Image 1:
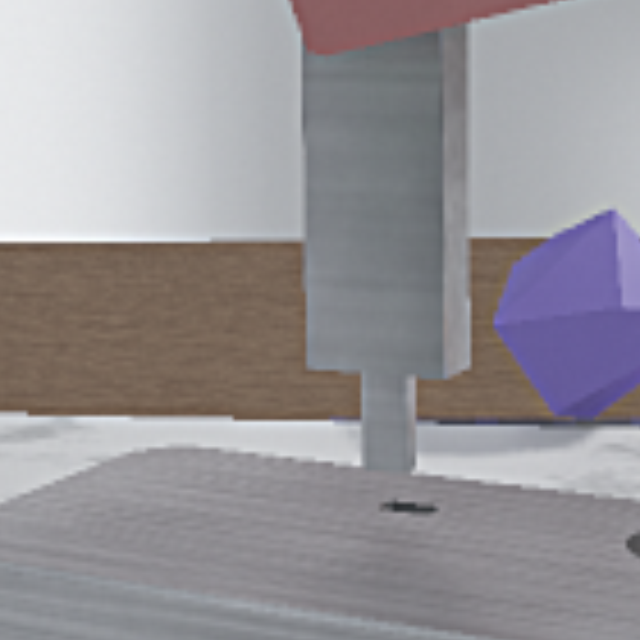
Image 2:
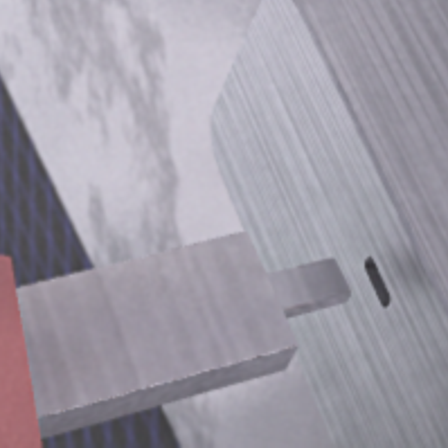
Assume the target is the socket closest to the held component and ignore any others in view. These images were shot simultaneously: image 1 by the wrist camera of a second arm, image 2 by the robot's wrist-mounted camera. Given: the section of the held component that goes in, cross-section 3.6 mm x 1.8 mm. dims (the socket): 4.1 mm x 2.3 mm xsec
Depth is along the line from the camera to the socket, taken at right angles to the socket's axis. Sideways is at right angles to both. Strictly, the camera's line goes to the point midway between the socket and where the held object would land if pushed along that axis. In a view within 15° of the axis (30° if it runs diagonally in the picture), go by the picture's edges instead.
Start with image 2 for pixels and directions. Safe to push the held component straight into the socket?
No. Twist the held component 4° clockwise, as seen from its rear end. Move the held component 0.9 mm toward the bottom of the picture and 0.9 mm nearer to the camera. Then push it straight in.
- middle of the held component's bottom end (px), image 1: [389, 468]
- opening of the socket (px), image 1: [408, 507]
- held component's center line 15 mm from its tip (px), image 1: [386, 251]
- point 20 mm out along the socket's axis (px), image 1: [405, 217]
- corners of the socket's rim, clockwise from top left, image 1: [374, 508], [389, 500], [442, 507], [428, 515]
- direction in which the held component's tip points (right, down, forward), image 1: [0.02, 0.99, 0.17]
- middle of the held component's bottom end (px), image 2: [340, 279]
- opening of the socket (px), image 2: [377, 281]
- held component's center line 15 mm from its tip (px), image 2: [178, 322]
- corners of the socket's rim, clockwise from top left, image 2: [370, 252], [392, 300], [384, 311], [362, 264]
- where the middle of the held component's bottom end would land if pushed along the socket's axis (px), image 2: [369, 271]
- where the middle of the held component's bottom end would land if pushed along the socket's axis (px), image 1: [389, 508]
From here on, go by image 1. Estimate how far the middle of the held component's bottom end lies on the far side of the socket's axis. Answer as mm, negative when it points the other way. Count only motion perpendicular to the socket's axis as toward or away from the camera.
0.0
